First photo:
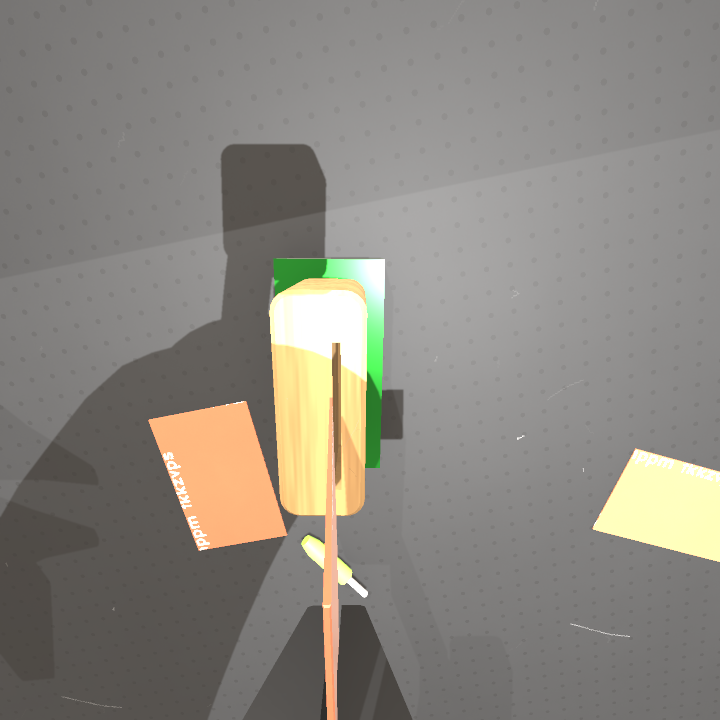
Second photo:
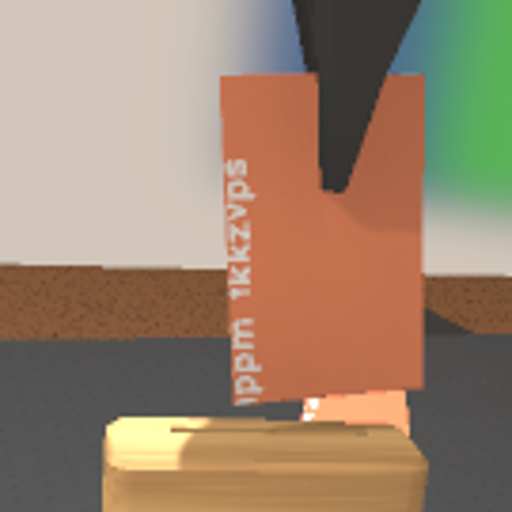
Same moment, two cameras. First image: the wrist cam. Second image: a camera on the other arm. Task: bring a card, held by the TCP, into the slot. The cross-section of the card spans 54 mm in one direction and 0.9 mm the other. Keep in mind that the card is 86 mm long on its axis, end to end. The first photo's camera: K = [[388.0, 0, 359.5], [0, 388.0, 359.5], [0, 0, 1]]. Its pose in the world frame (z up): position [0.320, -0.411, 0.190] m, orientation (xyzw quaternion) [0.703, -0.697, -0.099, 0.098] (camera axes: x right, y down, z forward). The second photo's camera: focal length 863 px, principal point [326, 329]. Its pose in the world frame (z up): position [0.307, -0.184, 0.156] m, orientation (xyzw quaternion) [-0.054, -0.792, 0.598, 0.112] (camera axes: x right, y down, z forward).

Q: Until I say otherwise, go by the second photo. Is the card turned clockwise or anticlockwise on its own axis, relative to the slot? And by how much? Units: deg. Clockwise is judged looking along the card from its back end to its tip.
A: Anticlockwise, 1 degree
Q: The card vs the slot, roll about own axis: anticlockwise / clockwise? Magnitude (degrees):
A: Anticlockwise, 1 degree
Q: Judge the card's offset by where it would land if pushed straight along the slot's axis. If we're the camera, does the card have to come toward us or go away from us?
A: toward us
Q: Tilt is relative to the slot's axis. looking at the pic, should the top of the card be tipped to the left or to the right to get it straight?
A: right
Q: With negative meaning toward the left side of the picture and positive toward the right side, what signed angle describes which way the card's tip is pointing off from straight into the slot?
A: +8°
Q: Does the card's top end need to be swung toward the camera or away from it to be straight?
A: The top end needs to be swung toward the camera.
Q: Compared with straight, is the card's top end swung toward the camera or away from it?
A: The top end is swung away from the camera.
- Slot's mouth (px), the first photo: [336, 420]
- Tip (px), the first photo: [333, 475]
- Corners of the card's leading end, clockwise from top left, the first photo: [329, 401], [332, 401], [337, 545], [334, 545]
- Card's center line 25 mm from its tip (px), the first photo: [333, 517]
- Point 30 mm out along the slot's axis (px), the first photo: [330, 466]
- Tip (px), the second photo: [330, 396]
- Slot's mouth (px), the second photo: [272, 431]
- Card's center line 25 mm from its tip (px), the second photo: [328, 308]
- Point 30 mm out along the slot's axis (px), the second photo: [283, 327]
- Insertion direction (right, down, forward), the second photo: [-0.11, 0.96, 0.26]
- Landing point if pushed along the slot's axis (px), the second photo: [325, 433]
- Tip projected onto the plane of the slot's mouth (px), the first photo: [335, 458]
